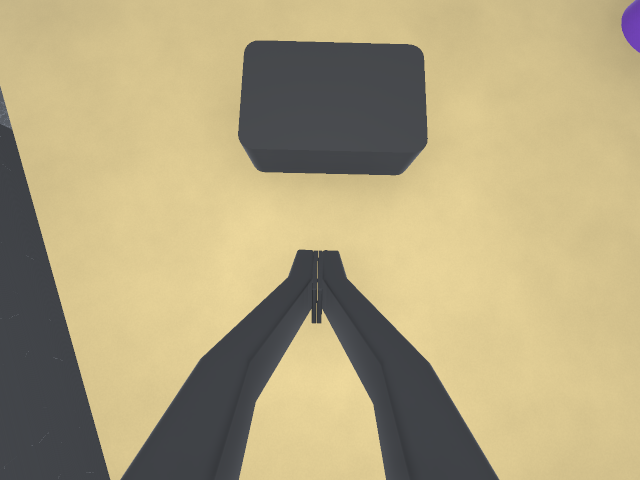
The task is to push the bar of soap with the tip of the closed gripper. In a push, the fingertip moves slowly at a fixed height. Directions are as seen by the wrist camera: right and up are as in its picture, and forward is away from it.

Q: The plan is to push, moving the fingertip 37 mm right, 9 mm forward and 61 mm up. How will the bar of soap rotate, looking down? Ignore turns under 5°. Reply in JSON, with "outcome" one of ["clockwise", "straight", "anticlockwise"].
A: {"outcome": "anticlockwise"}

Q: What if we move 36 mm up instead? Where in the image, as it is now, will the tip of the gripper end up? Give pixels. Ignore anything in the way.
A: (317, 192)

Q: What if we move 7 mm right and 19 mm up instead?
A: (332, 227)
